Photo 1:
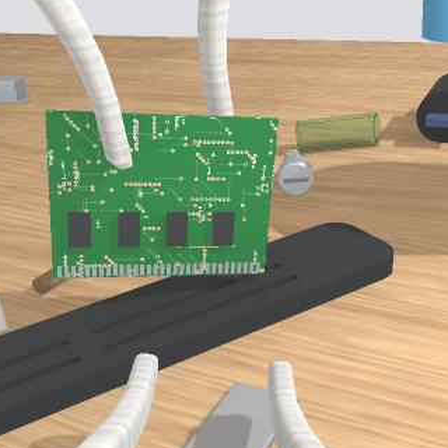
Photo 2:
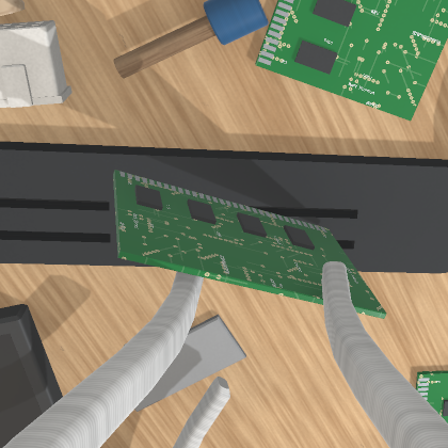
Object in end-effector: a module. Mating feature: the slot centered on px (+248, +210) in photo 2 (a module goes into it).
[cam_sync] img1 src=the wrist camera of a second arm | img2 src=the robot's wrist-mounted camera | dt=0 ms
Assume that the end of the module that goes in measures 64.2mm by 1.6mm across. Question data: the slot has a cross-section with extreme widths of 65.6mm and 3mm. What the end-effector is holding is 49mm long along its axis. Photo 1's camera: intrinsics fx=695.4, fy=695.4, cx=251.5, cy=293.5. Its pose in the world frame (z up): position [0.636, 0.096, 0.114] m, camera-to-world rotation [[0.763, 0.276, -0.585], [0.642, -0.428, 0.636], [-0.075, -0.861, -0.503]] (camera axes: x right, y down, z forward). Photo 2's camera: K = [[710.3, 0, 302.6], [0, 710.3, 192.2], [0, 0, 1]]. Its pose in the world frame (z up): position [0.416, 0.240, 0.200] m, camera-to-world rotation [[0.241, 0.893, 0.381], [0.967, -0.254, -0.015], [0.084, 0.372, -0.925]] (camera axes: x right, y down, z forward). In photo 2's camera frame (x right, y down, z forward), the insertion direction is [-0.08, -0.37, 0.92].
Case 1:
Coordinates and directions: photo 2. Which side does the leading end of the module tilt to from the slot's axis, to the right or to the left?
left

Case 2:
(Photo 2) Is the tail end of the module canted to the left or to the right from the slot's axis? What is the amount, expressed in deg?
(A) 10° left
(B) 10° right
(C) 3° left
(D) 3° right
B
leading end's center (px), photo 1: (162, 275)
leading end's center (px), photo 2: (226, 202)
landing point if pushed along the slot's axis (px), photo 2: (227, 193)

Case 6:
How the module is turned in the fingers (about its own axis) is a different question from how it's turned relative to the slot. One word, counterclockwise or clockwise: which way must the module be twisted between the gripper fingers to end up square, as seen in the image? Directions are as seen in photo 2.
counterclockwise
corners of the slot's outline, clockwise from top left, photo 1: (89, 330), (276, 262), (282, 265), (93, 335)
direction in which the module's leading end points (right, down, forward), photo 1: [-0.08, 0.90, 0.42]
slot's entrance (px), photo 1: (191, 296)
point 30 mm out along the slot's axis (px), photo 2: (249, 256)
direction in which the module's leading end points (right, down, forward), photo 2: [-0.26, -0.38, 0.89]
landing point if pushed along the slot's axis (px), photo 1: (165, 296)

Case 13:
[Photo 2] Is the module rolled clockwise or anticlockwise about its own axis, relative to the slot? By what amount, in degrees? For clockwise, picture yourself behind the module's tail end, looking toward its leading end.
18° clockwise

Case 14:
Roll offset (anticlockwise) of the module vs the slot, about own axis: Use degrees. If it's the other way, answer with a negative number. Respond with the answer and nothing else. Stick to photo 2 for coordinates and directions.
-18
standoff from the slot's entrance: 0.75 cm
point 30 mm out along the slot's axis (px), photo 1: (179, 206)

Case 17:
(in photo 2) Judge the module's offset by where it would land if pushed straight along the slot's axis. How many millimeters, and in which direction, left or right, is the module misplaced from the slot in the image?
6.2 mm, left

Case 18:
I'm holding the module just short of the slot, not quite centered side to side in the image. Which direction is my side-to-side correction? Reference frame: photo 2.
Rightward.

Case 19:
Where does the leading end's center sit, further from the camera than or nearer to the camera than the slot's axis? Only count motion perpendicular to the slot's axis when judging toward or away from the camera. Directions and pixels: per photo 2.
nearer
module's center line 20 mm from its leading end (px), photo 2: (239, 233)
